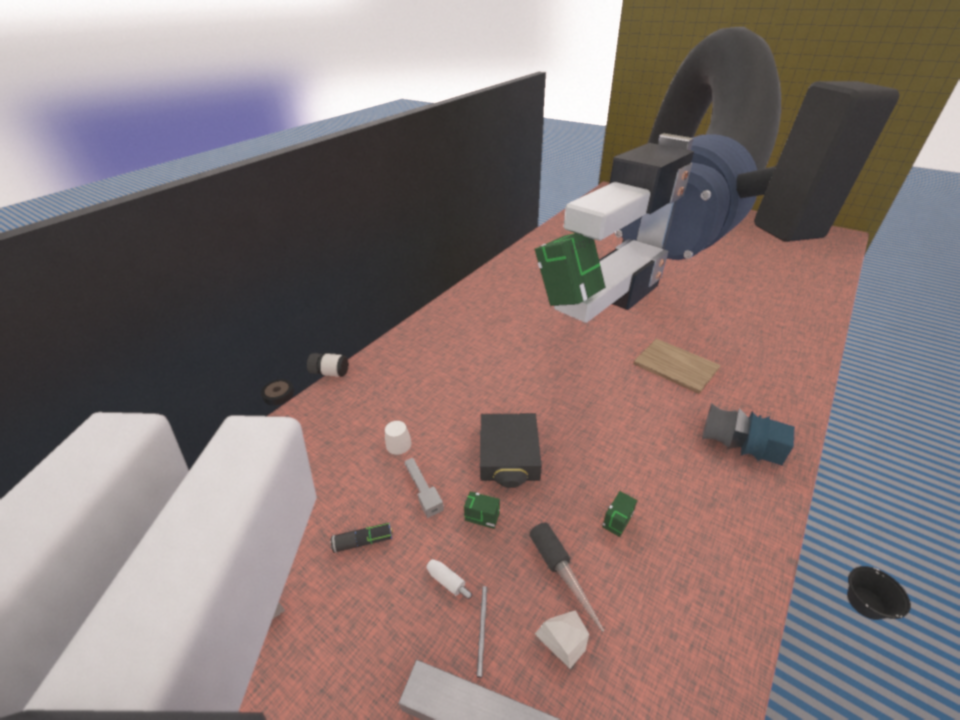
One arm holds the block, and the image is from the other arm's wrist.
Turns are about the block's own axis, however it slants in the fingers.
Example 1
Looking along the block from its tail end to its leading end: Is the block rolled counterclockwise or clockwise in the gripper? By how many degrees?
clockwise, 26°
